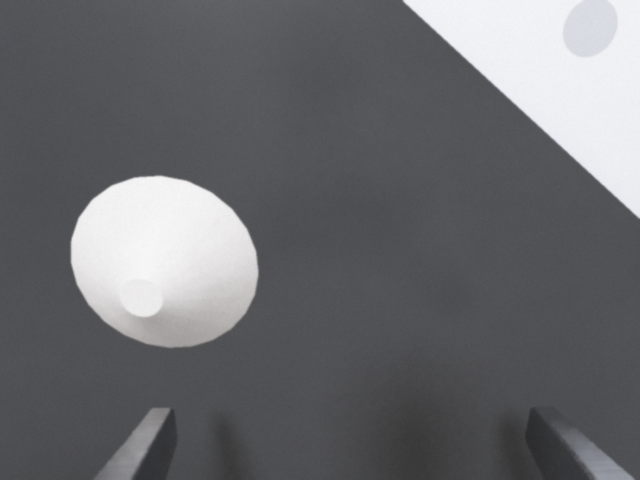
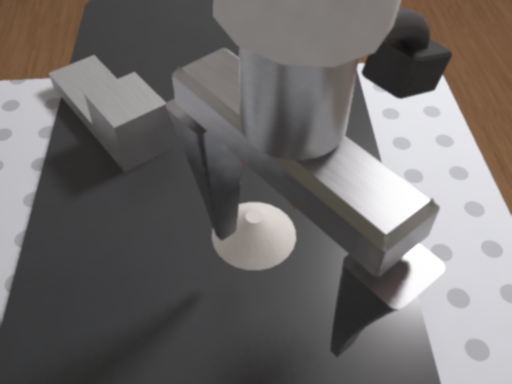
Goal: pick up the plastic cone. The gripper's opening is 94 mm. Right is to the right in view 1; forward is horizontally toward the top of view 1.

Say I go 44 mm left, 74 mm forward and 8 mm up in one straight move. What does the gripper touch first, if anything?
Nothing
